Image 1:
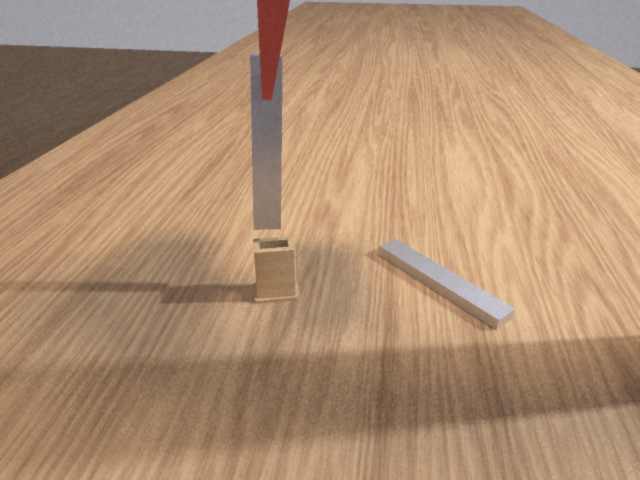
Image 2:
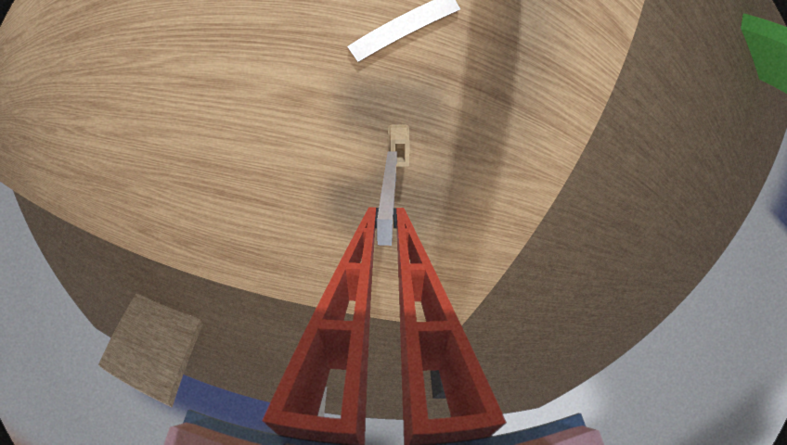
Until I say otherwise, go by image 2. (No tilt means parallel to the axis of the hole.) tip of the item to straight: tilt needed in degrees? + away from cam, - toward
-3°
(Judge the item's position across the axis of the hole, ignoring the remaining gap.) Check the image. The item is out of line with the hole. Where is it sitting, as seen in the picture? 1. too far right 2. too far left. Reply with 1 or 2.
2
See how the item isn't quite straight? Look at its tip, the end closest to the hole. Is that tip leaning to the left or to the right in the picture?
Right
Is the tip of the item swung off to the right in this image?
Yes.
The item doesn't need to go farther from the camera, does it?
No, it doesn't.
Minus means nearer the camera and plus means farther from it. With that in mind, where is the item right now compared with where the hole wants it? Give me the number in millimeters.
+3 mm
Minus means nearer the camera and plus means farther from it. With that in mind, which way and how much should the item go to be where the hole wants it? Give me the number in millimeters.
-3 mm
